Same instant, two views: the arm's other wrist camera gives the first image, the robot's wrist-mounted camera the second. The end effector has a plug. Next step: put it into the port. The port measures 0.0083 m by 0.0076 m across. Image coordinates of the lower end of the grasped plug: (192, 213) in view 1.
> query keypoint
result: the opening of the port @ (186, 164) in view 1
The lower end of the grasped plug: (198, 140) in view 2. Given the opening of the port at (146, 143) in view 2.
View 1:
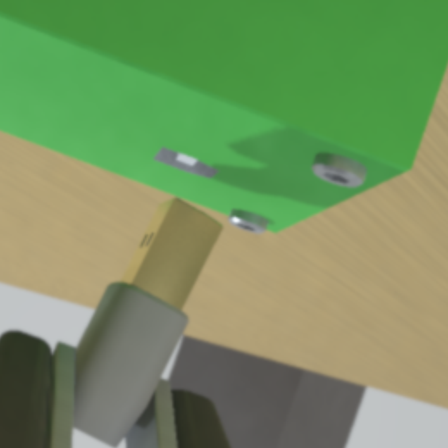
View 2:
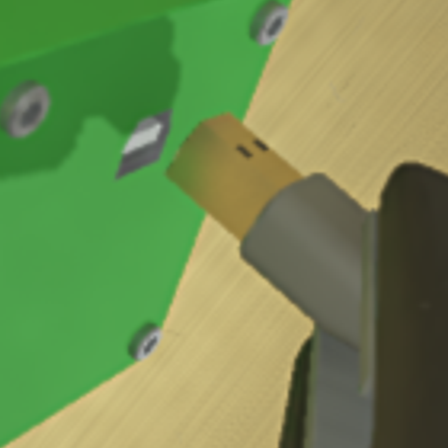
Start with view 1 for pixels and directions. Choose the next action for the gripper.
Swing the plug's rear end 8 deg right, pivoting on its tip. Twist it 5 deg counterclockwise, as seen from its rear end. Move the plug 2.8 mm left and 2.0 mm to the near side. Then guide it straight in.
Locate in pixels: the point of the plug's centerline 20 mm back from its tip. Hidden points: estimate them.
(120, 356)
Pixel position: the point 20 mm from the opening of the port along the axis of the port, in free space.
(132, 317)
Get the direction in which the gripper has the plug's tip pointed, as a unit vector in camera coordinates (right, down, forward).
[0.45, -0.89, 0.01]
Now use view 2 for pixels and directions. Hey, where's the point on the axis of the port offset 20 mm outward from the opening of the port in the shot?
(288, 243)
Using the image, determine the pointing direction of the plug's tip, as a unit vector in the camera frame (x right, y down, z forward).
[-0.75, -0.65, 0.15]
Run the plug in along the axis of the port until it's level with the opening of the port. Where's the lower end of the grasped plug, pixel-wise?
(163, 116)
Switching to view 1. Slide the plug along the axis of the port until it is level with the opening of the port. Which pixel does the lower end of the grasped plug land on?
(206, 174)
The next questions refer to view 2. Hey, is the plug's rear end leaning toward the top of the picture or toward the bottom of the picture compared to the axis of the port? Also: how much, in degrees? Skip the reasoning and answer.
Down, 6 deg
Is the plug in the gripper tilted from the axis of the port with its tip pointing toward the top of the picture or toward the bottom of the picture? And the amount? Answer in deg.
Up, 6 deg
